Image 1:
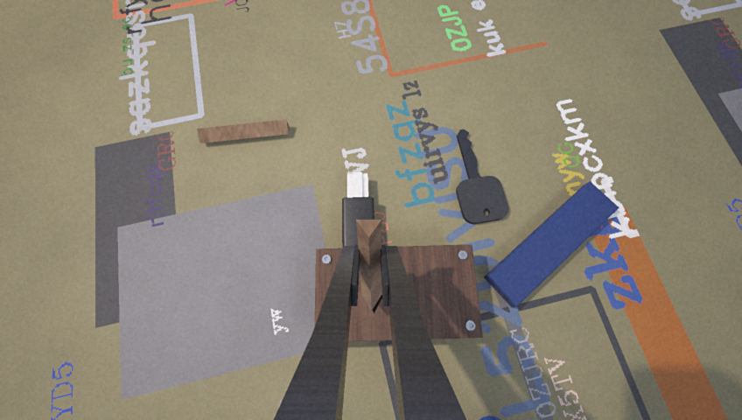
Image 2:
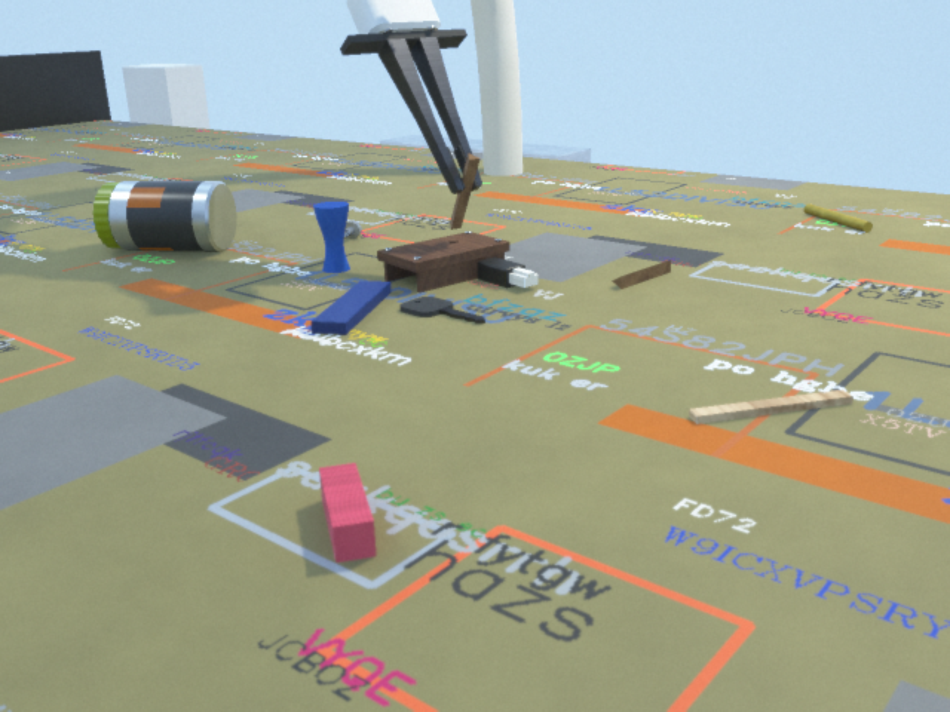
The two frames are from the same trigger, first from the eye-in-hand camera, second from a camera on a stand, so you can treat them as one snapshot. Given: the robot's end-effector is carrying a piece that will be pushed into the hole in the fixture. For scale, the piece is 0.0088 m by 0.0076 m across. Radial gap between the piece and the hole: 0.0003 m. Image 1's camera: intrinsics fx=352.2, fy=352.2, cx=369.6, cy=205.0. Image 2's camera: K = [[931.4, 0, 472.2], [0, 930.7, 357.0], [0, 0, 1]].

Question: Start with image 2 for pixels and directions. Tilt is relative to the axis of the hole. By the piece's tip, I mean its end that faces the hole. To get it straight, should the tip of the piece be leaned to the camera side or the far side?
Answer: Lean it 20° to the camera side.
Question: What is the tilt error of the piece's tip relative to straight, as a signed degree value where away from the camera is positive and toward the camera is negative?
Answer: +20°
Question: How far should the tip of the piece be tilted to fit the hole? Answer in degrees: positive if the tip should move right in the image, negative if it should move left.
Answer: +15°
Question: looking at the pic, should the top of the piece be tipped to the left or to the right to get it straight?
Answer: left
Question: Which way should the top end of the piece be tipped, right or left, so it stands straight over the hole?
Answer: It should be tipped left.
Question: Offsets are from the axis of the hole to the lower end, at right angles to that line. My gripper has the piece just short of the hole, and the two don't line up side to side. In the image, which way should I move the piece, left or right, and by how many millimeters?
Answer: Left, 0.9 mm
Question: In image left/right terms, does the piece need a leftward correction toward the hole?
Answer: Yes
